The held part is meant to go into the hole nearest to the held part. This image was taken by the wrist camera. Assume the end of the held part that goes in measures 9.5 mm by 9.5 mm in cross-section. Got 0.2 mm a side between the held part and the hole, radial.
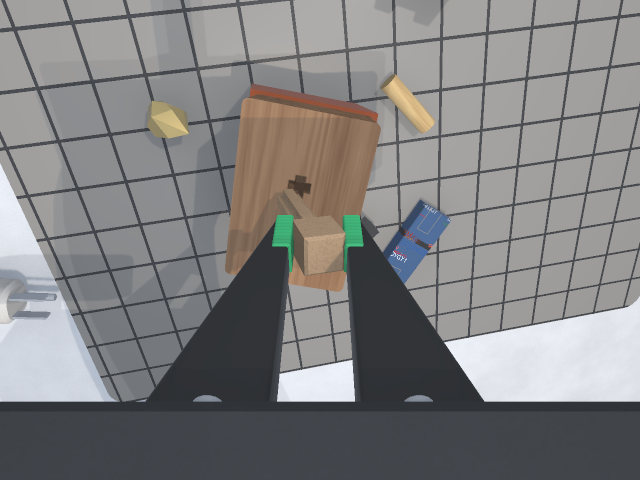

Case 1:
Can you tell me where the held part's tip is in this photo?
[288, 199]
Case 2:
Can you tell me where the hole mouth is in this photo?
[299, 187]
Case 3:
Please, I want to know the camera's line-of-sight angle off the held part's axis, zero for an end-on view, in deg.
22.3 deg
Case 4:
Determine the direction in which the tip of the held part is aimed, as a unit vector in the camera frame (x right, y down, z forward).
[-0.29, -0.41, 0.86]
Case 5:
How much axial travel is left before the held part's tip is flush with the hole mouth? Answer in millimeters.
6.2 mm
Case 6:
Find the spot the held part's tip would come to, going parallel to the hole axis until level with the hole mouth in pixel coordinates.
[289, 195]
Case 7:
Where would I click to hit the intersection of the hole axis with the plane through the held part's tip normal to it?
[298, 191]
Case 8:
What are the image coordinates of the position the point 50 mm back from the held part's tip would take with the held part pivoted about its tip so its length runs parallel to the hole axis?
[274, 247]
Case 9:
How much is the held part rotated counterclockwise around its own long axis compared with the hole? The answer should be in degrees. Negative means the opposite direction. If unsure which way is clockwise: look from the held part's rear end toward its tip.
10.7
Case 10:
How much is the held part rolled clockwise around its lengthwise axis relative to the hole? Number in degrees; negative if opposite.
-10.7
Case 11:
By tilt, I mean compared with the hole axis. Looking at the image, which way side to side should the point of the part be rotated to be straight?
Right
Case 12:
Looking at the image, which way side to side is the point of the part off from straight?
Left
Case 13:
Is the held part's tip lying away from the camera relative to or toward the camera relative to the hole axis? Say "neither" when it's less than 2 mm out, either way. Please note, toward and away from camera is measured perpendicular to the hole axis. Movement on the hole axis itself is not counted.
away
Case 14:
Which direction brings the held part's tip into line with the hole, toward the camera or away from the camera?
toward
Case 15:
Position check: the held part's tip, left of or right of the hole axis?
left
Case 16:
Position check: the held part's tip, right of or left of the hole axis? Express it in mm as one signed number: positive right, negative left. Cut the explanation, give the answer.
-3.4
